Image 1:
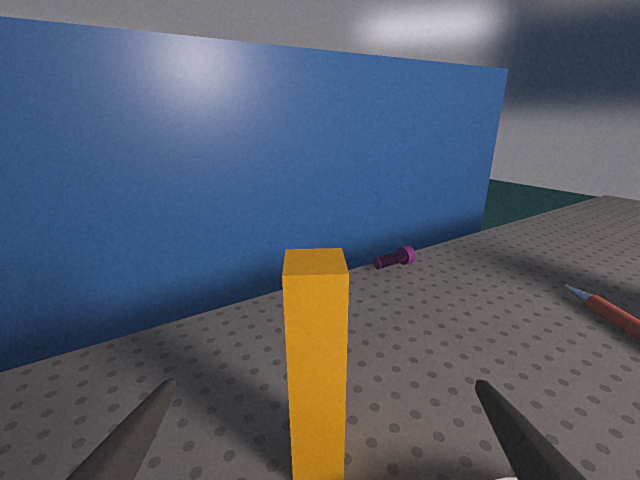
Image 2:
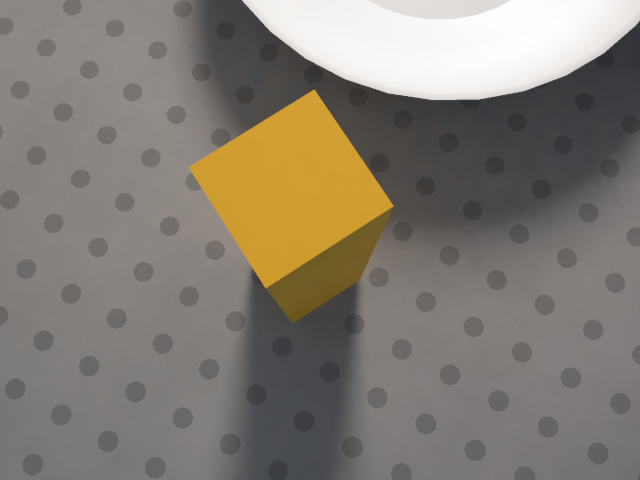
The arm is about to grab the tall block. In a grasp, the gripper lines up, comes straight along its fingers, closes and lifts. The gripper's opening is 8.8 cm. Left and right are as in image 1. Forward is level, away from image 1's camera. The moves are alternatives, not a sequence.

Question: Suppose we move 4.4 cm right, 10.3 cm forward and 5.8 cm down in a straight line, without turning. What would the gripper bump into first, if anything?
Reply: The tall block

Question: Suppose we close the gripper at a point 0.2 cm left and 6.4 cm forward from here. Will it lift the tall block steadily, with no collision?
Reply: Yes

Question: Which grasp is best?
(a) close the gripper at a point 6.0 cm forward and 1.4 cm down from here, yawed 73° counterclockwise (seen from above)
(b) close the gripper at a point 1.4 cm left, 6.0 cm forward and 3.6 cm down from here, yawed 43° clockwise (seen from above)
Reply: (a)

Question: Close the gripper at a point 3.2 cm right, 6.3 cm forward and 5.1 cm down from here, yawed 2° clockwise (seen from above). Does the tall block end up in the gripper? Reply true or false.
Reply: false
